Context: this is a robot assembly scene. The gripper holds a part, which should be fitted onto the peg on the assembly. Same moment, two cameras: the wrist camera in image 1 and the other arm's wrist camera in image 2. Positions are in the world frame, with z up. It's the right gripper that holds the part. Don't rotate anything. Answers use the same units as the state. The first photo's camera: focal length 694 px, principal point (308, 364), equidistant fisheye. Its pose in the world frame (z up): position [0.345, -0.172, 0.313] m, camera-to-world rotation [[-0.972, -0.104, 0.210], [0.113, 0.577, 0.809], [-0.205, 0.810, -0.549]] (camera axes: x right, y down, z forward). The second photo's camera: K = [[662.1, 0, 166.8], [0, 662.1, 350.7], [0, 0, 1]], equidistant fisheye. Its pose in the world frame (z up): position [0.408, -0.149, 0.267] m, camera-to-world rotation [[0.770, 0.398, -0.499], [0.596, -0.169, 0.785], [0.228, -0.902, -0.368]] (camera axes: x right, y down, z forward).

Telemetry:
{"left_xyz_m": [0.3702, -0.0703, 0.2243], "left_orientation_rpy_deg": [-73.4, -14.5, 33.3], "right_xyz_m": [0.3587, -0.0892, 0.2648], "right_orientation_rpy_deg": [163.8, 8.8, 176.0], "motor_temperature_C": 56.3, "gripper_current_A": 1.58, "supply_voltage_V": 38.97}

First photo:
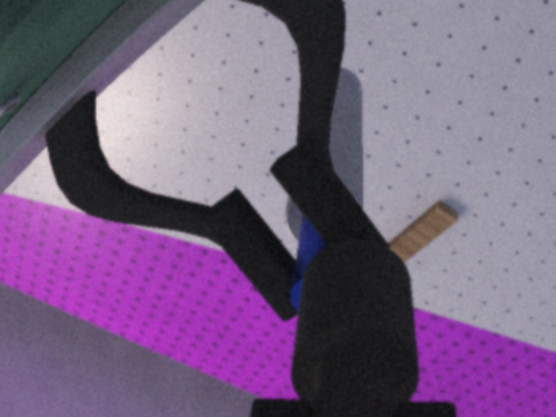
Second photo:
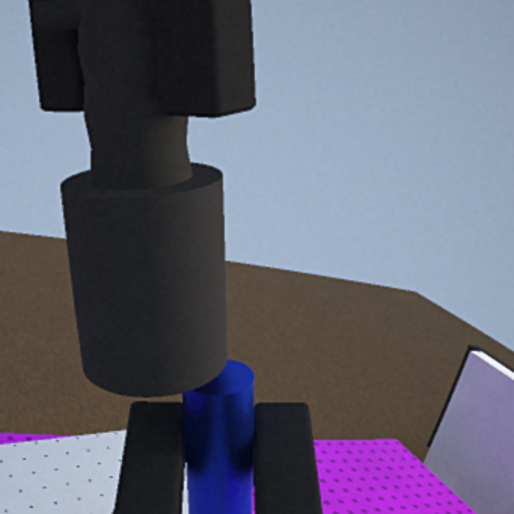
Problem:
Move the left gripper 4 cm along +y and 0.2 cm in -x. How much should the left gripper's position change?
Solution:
[-0.0020, 0.0400, 0.0000]

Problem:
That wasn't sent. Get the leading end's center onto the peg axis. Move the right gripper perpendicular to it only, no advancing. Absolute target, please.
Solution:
[0.3659, -0.0857, 0.2670]
